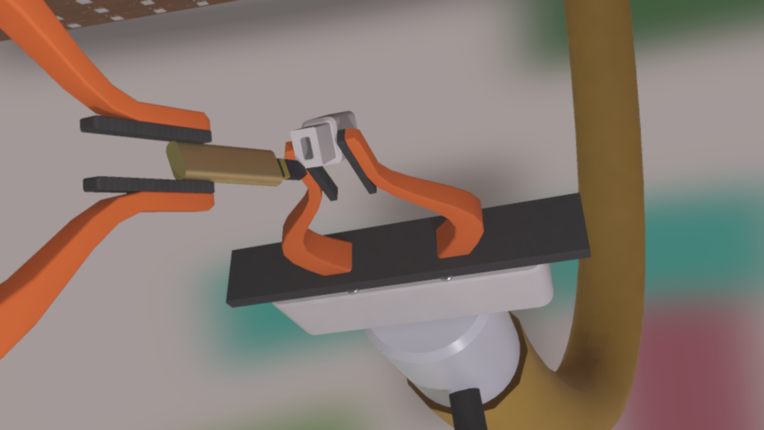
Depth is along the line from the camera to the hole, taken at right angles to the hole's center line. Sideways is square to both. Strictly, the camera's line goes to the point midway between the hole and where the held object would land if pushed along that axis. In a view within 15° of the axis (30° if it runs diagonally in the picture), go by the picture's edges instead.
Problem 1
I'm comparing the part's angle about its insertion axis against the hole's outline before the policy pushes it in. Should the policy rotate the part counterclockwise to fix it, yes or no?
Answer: No.
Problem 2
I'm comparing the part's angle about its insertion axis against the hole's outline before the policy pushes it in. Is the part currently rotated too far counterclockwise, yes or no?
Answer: Yes.
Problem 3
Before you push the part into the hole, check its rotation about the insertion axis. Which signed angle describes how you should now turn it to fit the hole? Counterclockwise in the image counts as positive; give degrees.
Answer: -19°
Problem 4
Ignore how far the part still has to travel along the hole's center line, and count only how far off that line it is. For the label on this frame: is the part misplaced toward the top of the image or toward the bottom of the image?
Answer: Bottom
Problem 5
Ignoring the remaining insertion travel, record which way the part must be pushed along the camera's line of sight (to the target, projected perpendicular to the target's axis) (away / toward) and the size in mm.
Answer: Toward, 2.2 mm
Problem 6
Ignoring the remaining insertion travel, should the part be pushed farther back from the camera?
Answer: No.
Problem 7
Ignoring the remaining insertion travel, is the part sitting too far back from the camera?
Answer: Yes.
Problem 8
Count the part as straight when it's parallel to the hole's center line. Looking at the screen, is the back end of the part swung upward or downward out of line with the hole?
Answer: upward
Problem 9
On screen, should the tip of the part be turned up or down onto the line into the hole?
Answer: up
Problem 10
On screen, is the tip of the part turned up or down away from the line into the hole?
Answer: down
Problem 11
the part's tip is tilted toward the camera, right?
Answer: yes
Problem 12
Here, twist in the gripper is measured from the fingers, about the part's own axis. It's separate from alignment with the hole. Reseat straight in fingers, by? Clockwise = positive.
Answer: +21°
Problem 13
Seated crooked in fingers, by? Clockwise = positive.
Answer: -21°
